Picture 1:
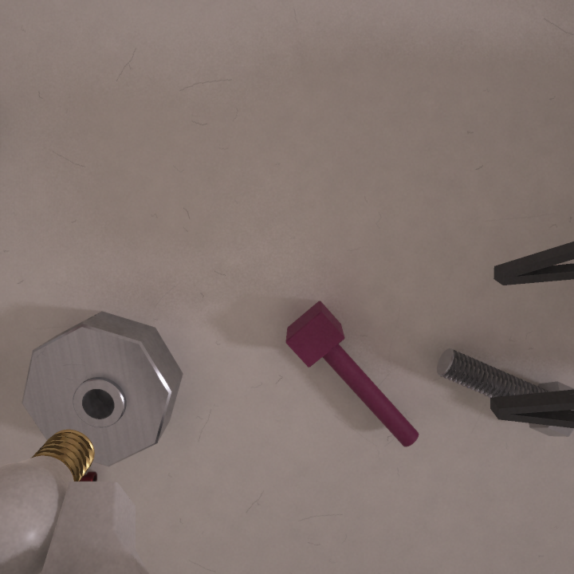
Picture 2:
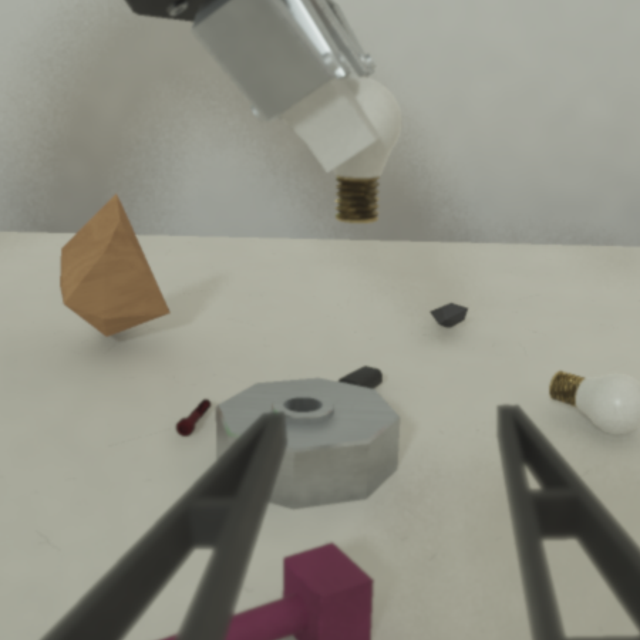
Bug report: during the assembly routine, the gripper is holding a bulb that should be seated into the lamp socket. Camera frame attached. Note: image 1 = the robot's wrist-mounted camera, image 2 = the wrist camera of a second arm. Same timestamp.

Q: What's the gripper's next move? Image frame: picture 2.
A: Shift the bulb 14.3 mm left and 24.6 mm to the far side. Then slide it straight in.
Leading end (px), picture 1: [71, 450]
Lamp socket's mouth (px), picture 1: [98, 404]
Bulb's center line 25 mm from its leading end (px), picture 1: [12, 521]
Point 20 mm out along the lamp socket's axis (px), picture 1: [74, 430]
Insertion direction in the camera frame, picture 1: [0.03, -0.21, 0.98]
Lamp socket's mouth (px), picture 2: [303, 404]
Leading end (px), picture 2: [357, 219]
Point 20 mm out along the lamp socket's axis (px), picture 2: [303, 344]
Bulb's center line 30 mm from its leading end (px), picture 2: [359, 104]
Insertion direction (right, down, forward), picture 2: [-0.05, 0.95, 0.30]
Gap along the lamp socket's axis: 64.2 mm
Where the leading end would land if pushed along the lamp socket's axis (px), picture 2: [349, 438]
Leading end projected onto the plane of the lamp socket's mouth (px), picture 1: [151, 357]

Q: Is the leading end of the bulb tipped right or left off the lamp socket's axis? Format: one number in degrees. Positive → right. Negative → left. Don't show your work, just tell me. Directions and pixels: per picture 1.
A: 0
